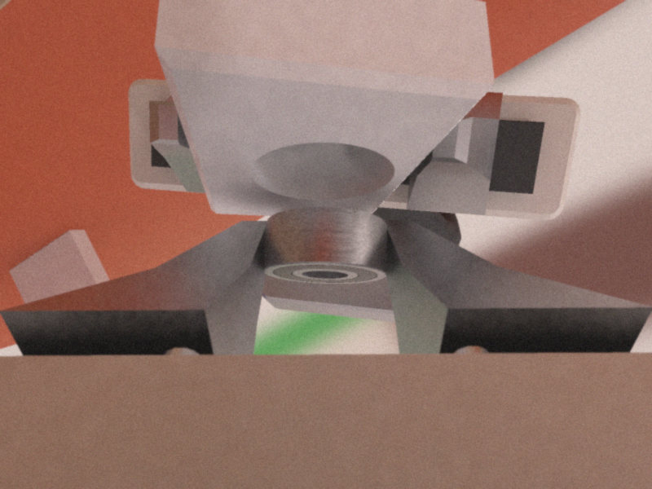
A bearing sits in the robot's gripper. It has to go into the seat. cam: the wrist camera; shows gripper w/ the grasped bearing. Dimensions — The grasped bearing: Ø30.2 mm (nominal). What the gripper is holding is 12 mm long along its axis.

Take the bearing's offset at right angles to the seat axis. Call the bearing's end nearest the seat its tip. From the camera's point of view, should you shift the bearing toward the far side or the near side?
The near side

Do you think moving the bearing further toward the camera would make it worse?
No

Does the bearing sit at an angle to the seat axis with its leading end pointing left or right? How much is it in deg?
right, 2°

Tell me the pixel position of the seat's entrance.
(322, 176)

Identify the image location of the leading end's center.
(326, 226)

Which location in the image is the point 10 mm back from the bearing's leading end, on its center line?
(325, 265)

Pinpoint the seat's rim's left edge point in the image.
(251, 176)

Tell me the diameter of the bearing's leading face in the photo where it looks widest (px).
120 px

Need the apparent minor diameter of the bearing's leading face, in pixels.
34 px

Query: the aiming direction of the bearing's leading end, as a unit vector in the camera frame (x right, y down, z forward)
[0.03, -0.97, 0.24]

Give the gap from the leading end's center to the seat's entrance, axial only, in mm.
6.9 mm

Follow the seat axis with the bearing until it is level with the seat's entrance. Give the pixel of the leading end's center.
(326, 200)

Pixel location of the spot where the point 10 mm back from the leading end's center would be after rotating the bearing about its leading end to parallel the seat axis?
(326, 265)

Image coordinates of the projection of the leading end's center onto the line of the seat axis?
(322, 206)
